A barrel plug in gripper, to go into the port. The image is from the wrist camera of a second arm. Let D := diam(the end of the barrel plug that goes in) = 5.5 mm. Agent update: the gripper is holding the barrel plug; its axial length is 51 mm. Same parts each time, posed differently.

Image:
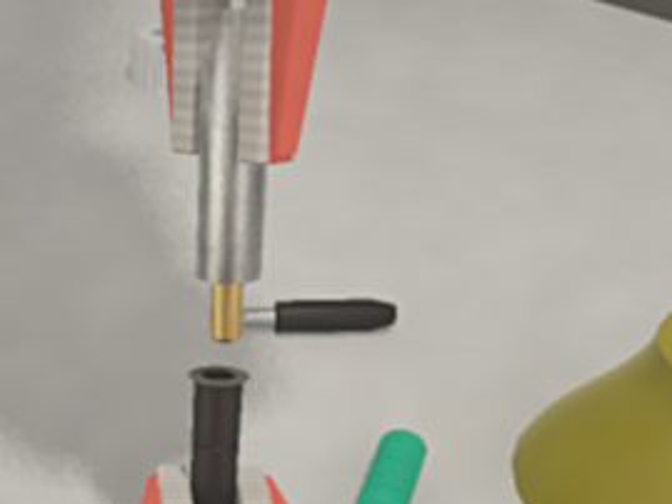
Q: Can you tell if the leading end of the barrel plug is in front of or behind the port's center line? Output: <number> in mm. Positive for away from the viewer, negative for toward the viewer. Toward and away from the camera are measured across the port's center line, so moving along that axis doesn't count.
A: -3.3

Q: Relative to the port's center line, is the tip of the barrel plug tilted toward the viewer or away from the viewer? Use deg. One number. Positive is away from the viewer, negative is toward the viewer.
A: 1

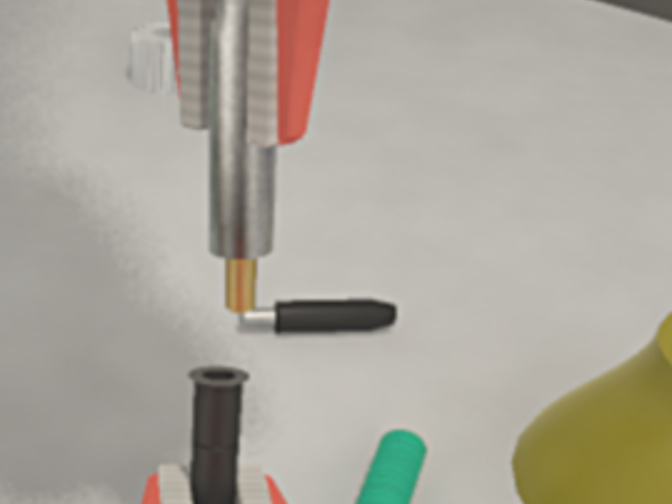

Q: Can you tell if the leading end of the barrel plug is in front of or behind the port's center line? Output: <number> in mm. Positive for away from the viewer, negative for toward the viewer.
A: 2.5

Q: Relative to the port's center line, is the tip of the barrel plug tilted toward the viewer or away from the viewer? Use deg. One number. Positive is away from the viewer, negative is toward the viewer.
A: 8

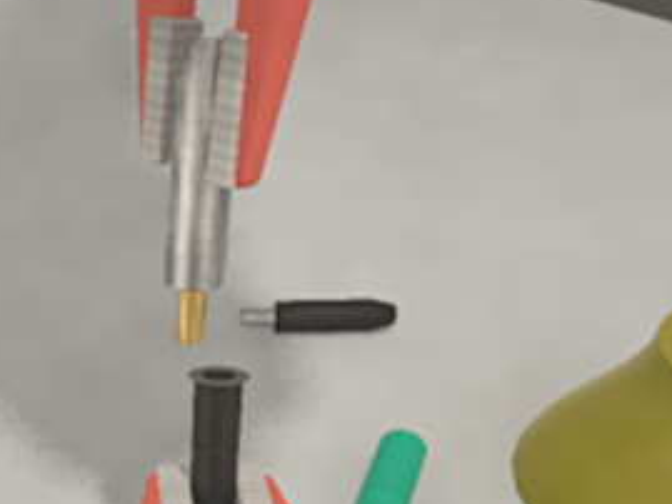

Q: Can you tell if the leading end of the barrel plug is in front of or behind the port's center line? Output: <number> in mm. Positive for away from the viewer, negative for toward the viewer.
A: 7.1

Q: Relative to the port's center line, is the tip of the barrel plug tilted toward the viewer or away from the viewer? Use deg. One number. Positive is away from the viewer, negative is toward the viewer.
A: -1

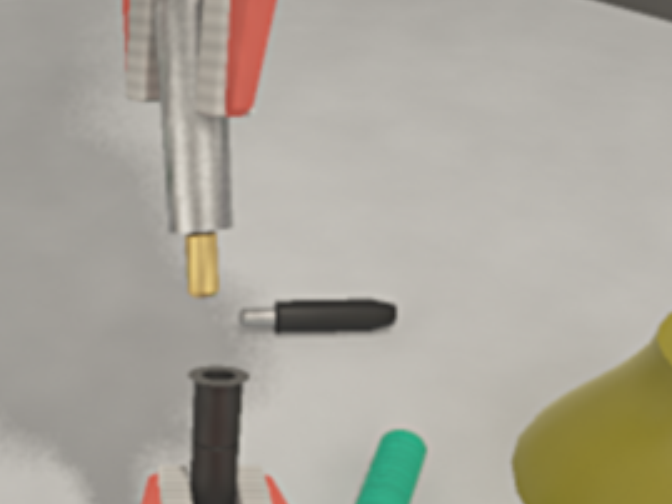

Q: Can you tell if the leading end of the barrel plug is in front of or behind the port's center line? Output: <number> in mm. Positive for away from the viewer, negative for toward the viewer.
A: -2.2

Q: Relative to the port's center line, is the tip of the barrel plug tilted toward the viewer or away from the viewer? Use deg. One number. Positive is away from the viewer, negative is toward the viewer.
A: -7

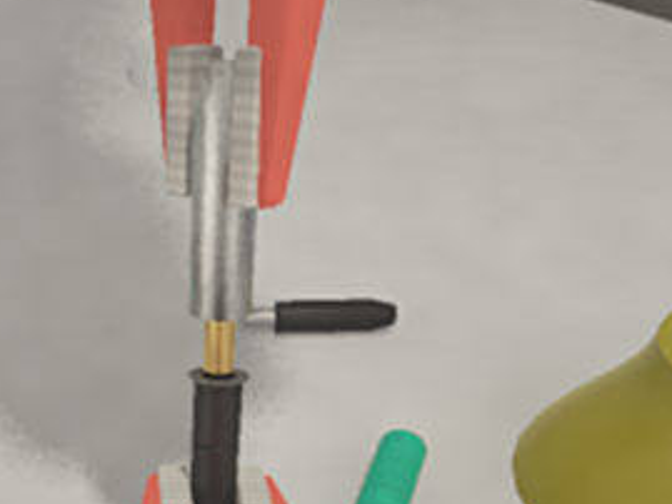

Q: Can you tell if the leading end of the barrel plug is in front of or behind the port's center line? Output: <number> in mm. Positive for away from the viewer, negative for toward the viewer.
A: -0.1

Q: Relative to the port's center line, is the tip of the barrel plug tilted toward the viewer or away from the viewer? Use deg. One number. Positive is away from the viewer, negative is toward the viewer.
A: 0

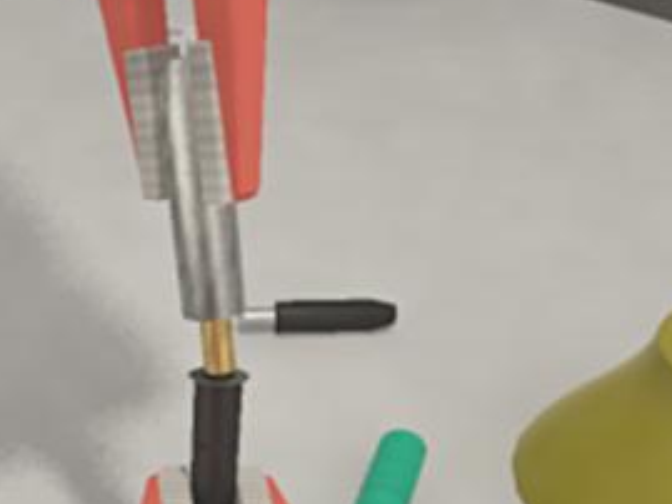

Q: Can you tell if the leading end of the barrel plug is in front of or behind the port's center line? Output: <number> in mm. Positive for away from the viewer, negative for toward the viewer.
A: -3.3

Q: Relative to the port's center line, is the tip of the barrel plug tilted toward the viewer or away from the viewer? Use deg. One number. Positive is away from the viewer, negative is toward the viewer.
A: 1

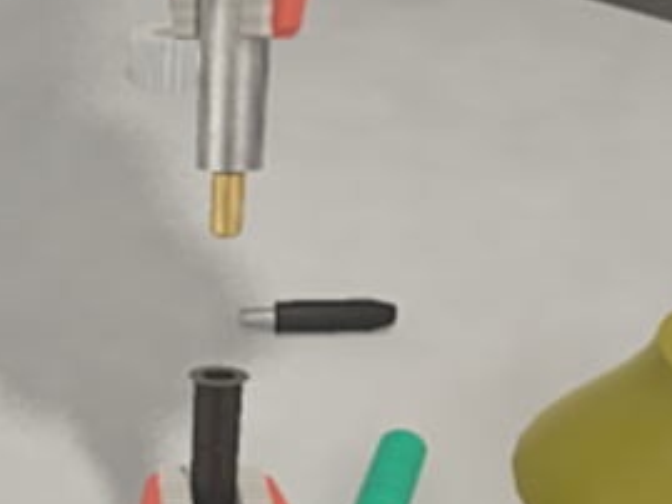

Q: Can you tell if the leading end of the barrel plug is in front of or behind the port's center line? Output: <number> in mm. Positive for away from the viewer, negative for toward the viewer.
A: 0.0

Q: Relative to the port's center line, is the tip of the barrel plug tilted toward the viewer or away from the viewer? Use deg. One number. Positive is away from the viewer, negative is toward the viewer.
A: 0
